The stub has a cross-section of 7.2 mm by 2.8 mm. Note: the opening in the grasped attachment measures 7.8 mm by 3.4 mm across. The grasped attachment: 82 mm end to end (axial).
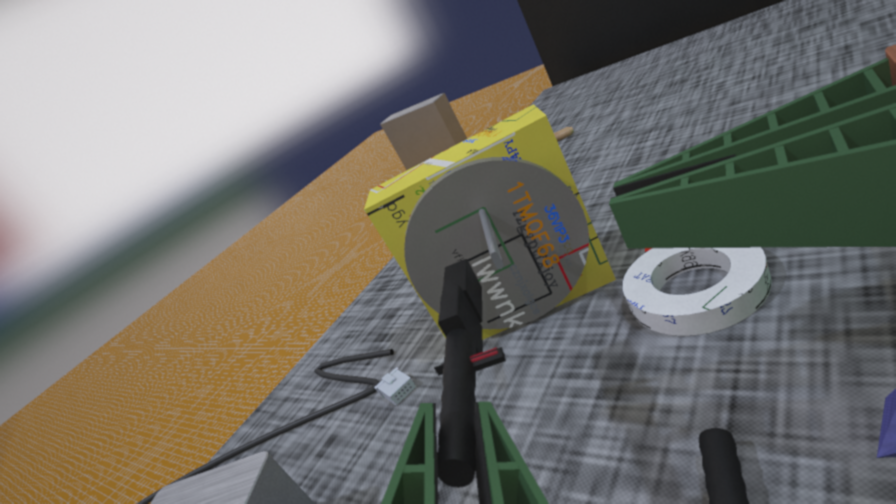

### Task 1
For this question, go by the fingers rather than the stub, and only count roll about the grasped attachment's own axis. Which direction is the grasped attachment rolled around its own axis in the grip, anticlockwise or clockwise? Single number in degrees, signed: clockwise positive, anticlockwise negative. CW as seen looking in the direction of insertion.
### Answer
-26
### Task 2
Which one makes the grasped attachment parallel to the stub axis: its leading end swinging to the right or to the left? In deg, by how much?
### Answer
Left, 5°
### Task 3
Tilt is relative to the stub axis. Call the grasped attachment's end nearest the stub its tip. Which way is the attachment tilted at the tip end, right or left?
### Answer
Right
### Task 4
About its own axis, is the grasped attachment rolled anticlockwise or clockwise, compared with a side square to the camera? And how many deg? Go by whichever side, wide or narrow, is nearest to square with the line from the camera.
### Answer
Anticlockwise, 27°
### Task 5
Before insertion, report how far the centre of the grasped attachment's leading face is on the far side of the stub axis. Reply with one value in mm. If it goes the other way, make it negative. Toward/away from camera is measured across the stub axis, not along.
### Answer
3
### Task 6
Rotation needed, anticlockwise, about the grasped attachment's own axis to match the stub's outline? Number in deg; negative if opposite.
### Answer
1
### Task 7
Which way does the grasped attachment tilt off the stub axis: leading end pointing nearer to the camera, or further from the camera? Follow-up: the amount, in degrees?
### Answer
Nearer, 1°
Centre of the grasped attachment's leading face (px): [463, 277]
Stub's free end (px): [497, 260]
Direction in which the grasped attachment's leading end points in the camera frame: [0.04, -0.46, 0.89]
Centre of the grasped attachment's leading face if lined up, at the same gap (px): [497, 263]
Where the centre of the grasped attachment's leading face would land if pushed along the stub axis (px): [463, 274]
